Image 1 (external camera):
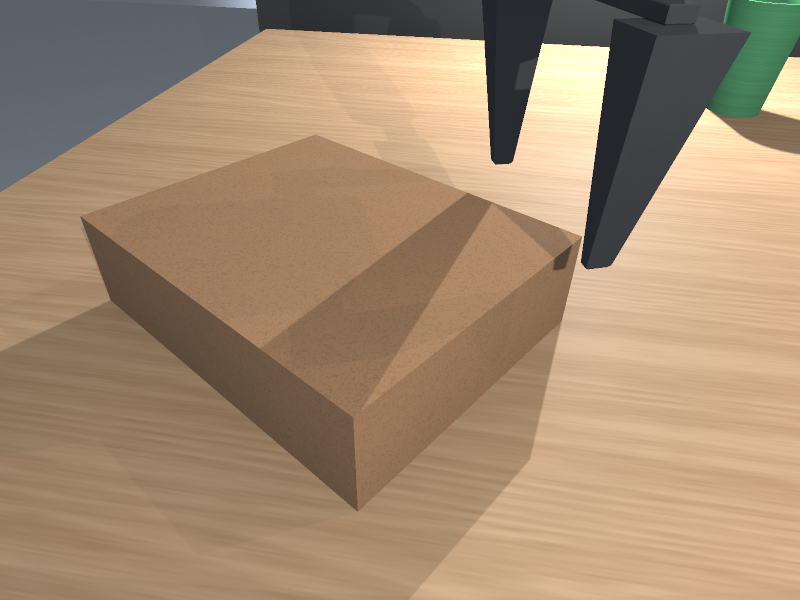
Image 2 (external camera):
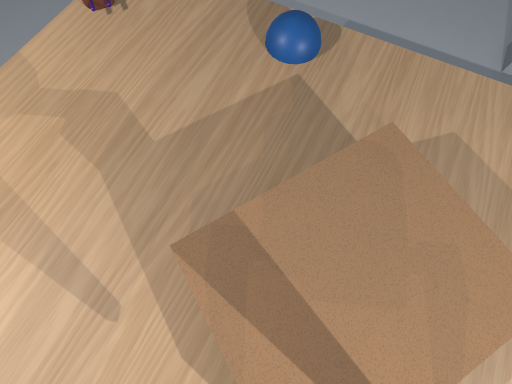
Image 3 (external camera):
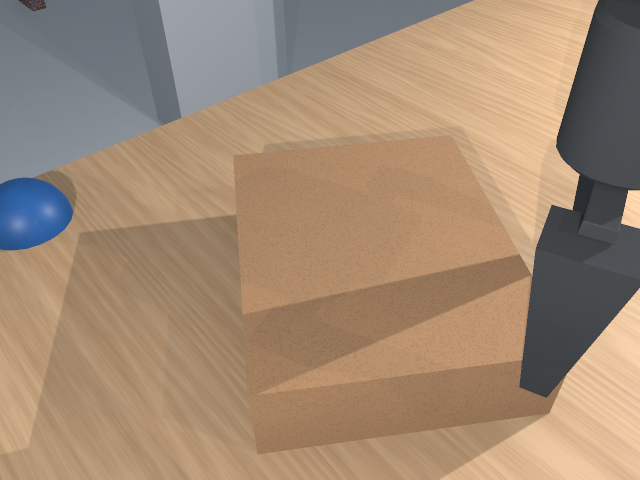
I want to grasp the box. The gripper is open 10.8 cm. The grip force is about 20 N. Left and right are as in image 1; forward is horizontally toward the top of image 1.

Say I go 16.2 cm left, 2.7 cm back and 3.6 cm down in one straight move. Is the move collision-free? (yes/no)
no
